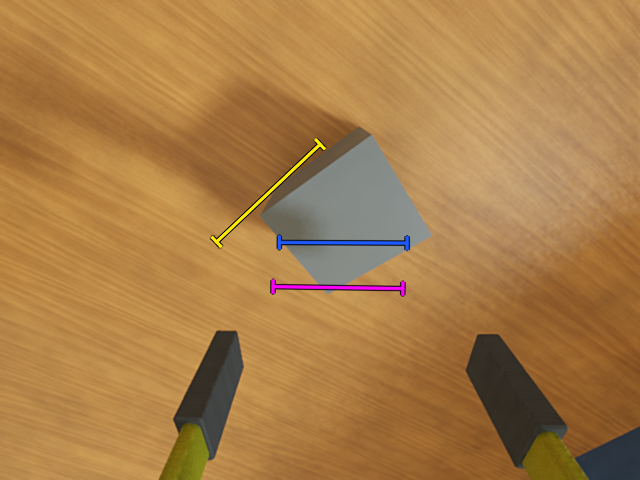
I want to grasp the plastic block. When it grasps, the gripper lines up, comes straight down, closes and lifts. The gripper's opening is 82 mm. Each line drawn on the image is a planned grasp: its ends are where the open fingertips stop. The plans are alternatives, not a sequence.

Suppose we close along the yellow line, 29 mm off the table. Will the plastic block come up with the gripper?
No.

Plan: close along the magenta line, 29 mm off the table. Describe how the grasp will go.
The fingers miss it, and close on air.
